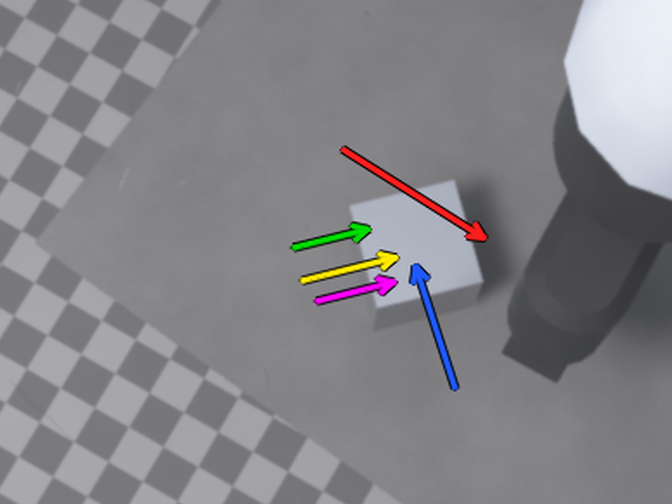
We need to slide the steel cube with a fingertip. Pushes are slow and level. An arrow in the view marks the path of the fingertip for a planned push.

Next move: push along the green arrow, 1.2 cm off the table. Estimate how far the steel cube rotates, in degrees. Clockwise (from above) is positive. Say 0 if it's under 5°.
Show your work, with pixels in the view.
The push goes from [294, 247] to [367, 229].
In the view, it goes mostly right.
The center of mass is at [412, 257]. Projected to the push's height, it's at [411, 261].
The push's line passes above the center of mass.
Pushing right, above the center of mass, turns it clockwise.
Answer: 32
